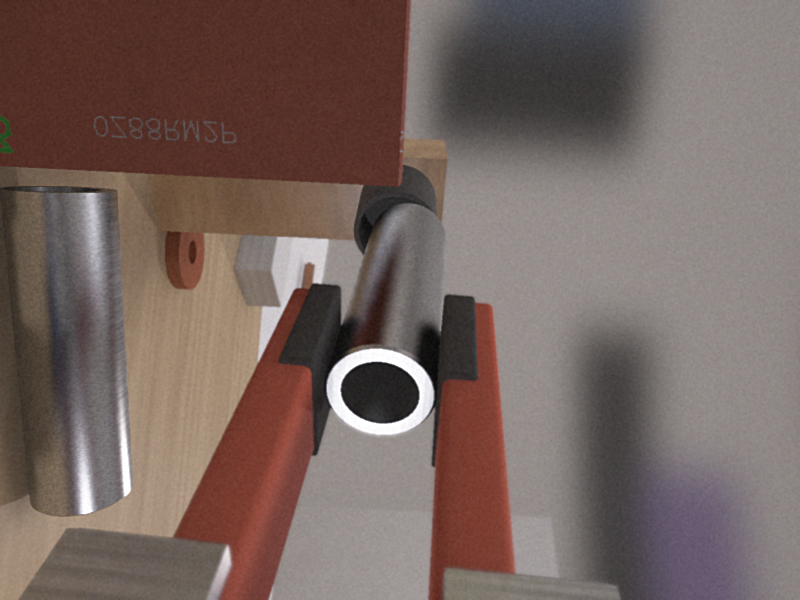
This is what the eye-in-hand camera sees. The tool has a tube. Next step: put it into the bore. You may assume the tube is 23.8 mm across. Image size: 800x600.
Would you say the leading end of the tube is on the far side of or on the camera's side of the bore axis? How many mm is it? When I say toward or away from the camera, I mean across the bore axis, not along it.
0 mm
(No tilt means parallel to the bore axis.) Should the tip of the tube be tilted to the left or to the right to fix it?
The tip should be tilted to the left.
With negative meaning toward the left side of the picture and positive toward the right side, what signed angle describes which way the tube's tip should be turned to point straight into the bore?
-3.8°
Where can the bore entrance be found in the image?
(396, 232)
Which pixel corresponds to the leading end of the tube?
(408, 238)
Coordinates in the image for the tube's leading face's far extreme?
(406, 271)
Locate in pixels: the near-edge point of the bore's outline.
(397, 196)
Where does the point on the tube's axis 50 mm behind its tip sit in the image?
(393, 322)
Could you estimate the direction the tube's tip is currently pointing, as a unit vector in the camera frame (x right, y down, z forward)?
[0.09, -0.50, 0.86]
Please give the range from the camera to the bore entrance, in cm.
19.8 cm
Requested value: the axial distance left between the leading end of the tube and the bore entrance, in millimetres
4 mm
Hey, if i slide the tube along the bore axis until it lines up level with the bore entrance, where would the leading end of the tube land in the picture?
(408, 233)
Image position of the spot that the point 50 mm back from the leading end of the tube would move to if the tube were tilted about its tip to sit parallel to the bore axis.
(406, 323)
